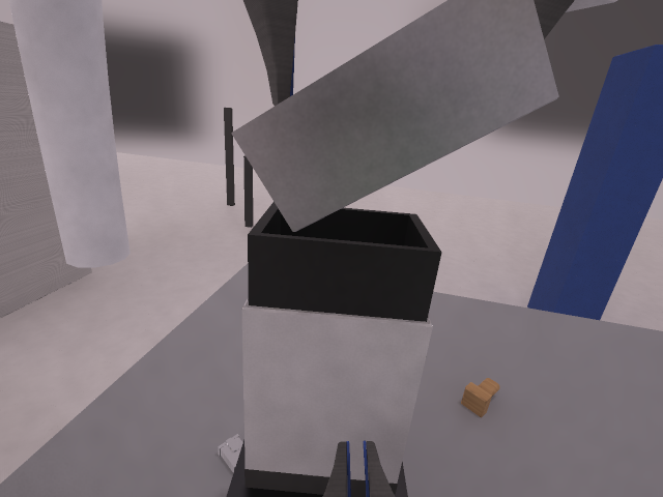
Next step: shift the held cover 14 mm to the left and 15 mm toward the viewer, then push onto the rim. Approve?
Not yet. That move goes the wrong way. Tilt the held cover's upper end 33 degrees to the right and 5 degrees away from the viewer, pivoting on its lower end. Shift the held cover 14 mm to the left and 15 mm away from the viewer. Then push it straight on.
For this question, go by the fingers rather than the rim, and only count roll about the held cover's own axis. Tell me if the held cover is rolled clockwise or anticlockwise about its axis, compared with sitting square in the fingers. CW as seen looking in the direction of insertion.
clockwise
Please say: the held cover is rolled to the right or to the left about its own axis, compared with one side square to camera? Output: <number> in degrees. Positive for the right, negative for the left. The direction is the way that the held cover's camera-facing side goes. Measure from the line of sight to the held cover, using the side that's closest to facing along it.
4
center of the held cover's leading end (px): (400, 155)
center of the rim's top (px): (344, 222)
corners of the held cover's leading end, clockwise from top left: (310, 188), (481, 97), (559, 98), (293, 233)
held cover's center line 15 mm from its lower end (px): (375, 101)
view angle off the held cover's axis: 78 degrees
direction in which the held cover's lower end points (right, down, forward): [0.48, 0.81, 0.34]
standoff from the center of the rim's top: 25 mm
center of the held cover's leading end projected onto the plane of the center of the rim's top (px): (386, 243)
